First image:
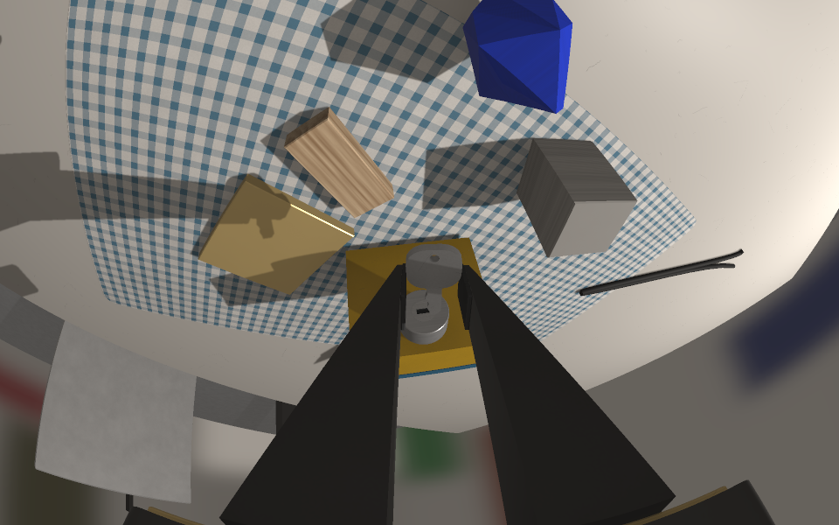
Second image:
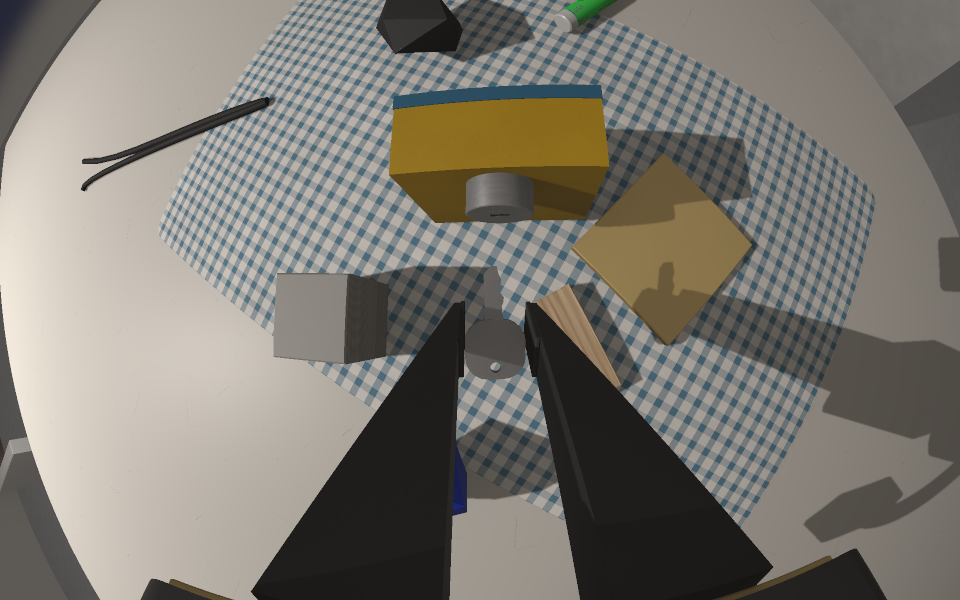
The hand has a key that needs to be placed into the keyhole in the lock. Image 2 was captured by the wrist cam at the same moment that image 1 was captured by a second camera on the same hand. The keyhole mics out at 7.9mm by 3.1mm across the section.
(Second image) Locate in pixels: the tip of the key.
(493, 266)
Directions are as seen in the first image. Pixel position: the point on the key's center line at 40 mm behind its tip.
(434, 251)
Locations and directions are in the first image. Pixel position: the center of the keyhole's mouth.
(423, 310)
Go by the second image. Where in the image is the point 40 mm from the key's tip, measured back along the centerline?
(495, 371)
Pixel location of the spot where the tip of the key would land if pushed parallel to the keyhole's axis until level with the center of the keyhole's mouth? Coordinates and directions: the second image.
(493, 205)
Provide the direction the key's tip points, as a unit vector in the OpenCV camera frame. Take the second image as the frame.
[-0.02, -1.00, -0.06]
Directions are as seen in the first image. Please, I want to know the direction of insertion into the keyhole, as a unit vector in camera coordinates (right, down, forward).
[-0.01, 0.61, 0.80]
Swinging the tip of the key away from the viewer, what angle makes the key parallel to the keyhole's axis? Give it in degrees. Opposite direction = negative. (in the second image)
7.0
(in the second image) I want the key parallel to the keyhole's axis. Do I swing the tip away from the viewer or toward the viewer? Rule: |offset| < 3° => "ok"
away
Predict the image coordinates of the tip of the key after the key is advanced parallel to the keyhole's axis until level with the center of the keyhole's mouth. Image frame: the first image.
(430, 334)
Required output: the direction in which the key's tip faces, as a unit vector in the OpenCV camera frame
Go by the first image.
[0.01, 0.70, 0.72]
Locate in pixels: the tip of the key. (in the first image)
(432, 312)
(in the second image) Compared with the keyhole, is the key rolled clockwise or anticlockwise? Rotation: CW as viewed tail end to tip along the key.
clockwise
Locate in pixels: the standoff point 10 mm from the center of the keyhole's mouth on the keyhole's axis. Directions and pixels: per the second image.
(500, 238)
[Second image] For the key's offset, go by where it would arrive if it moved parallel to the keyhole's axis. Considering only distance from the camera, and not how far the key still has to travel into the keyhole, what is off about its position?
It is too close to the camera
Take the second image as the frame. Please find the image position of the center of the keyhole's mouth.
(499, 215)
